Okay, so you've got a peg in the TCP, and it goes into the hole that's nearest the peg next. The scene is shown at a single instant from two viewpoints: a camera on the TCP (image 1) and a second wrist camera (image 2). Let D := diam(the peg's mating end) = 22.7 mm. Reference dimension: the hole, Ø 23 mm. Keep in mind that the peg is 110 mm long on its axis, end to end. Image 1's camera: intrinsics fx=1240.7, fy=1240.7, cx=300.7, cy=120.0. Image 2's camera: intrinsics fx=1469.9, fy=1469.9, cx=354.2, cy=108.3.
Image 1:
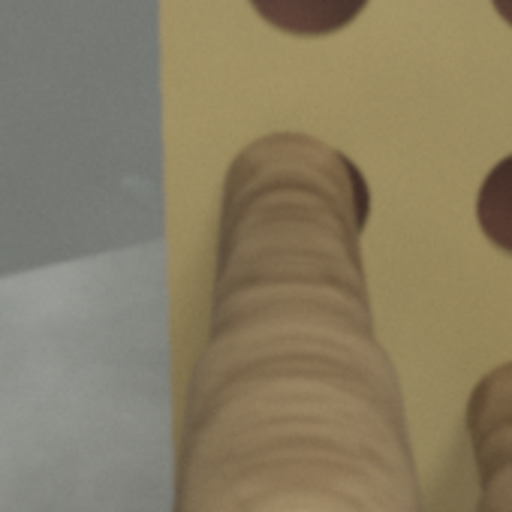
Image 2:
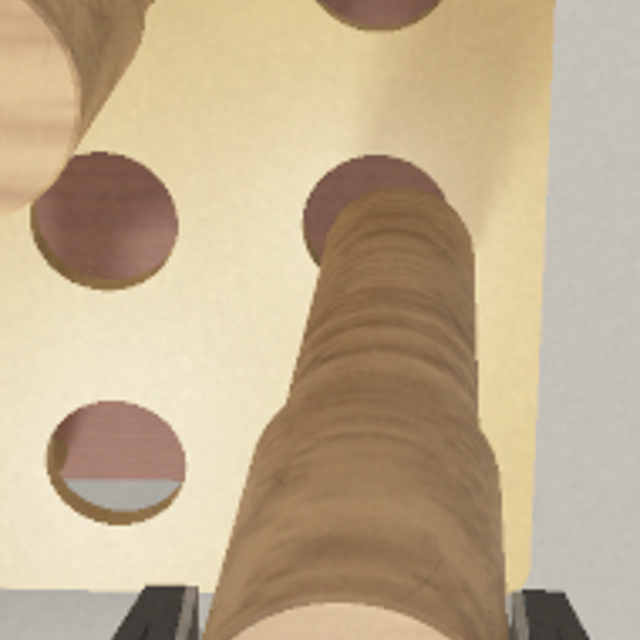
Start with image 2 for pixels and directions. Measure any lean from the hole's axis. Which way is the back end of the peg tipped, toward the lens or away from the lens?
Toward the lens
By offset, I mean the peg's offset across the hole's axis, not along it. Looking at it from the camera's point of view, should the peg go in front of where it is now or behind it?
front
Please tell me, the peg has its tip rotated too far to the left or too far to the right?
Too far to the right.
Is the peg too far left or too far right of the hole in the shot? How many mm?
Right, 3.5 mm
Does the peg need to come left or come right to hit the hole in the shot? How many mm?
Left, 3.5 mm
